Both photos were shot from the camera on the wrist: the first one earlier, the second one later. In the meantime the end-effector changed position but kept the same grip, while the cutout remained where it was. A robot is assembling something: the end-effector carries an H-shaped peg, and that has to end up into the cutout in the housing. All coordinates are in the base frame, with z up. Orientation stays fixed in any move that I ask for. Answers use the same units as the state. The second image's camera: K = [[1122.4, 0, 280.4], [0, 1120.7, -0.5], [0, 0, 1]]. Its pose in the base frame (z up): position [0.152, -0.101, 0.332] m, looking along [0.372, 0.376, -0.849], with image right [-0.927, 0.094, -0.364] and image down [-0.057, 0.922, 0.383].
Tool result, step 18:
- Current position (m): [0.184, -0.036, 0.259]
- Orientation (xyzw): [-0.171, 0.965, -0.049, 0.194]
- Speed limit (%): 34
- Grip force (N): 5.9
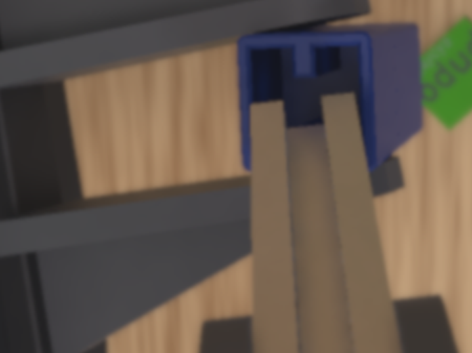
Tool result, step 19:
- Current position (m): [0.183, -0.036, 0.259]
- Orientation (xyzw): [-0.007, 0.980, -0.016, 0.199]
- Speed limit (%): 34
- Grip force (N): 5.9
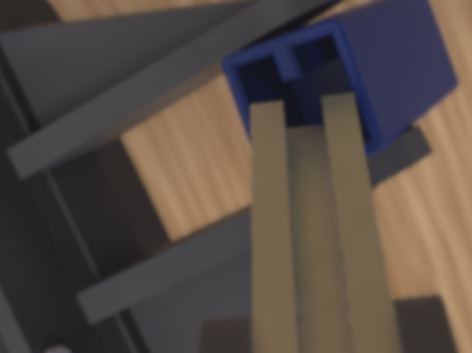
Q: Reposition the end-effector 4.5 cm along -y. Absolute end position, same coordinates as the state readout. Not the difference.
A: [0.183, -0.081, 0.259]
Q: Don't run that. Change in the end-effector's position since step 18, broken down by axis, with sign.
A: [-0.001, 0.000, 0.000]
